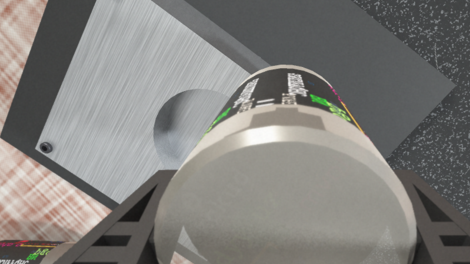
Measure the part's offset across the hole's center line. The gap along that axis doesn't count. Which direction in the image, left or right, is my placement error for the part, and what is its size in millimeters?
Right, 40.5 mm
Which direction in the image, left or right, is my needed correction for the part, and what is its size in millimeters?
Left, 40.5 mm
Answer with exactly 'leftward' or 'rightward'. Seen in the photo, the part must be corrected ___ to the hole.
leftward
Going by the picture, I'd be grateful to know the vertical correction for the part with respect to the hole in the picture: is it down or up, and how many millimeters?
Down, 14.4 mm
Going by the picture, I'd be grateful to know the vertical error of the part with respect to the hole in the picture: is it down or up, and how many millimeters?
Up, 14.4 mm
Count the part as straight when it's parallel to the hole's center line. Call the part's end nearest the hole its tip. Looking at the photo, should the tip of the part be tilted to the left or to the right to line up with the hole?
To the right.
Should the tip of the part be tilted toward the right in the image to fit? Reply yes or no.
yes
